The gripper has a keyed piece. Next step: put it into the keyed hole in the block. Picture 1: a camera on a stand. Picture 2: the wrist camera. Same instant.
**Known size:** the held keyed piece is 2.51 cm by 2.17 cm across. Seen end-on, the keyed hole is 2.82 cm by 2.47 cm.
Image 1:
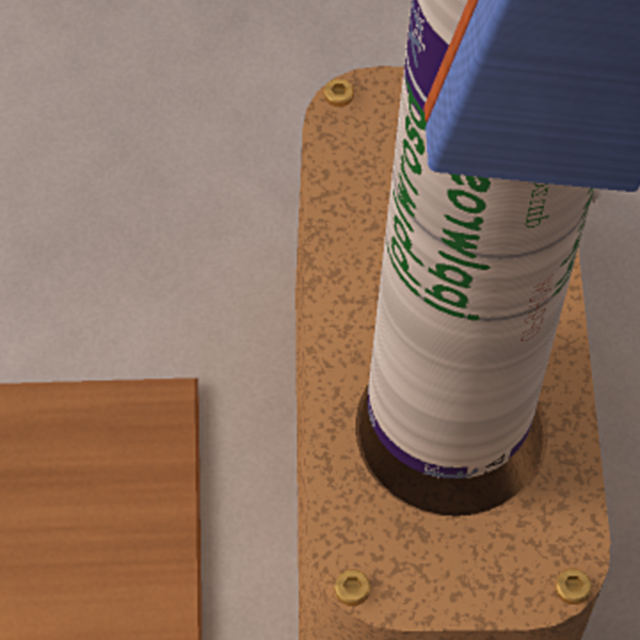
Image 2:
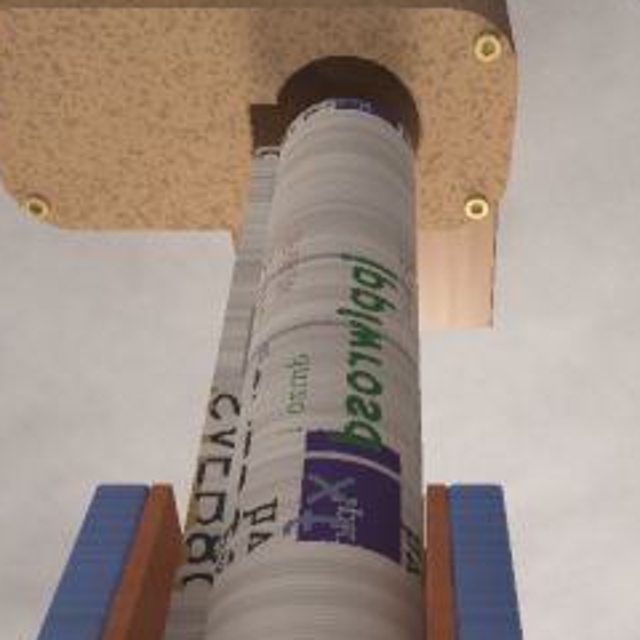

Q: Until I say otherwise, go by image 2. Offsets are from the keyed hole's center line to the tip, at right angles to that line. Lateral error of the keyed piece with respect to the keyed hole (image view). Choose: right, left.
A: Right
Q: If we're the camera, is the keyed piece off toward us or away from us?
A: away from us
